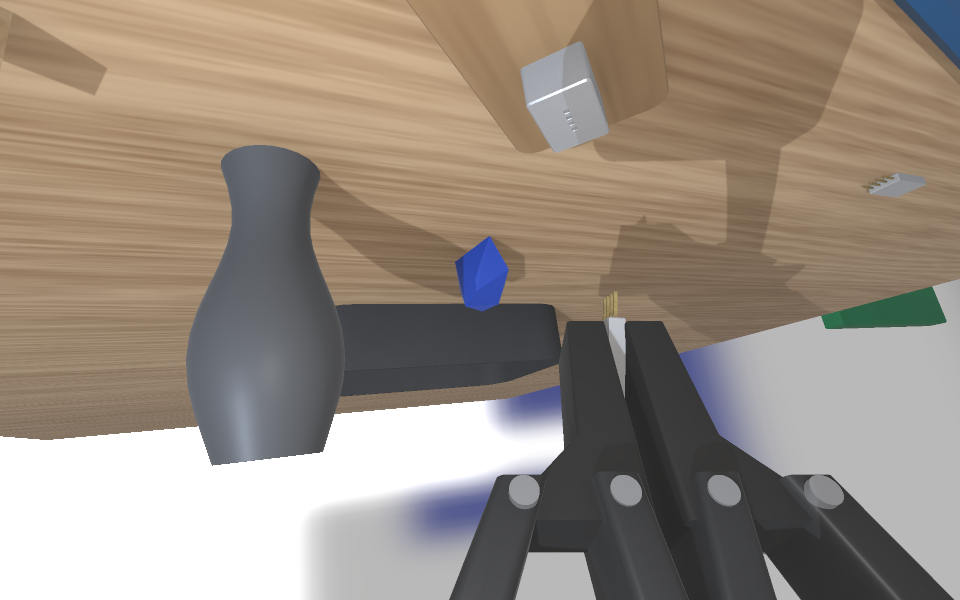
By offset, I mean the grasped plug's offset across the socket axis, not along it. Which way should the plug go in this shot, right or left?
It should go left.
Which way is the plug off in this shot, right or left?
It's off to the right.
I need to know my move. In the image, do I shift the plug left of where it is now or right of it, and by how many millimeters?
Left of it, 0.7 mm
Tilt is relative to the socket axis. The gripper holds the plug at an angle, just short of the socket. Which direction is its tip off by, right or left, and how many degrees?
Right, 12 degrees
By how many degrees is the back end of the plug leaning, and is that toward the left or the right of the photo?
12°, toward the left.
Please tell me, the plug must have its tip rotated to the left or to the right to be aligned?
To the left.
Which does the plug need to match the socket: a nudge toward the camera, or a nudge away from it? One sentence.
It needs a nudge toward the camera.
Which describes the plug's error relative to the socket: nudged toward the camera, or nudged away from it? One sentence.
It's nudged away from the camera.
